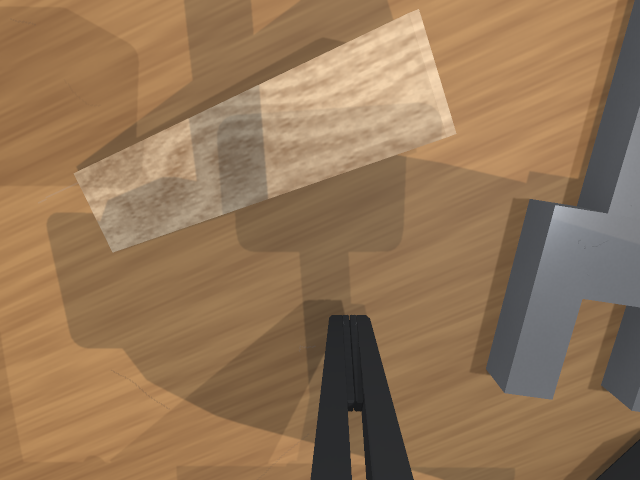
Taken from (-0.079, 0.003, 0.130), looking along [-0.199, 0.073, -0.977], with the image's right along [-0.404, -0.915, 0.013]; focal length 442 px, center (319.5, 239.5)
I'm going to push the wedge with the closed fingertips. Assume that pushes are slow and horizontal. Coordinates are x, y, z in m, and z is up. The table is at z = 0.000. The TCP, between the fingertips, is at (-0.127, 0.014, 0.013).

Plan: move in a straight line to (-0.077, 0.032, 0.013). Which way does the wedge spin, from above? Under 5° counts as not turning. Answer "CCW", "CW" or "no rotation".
CW

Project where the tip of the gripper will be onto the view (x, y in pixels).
(212, 181)
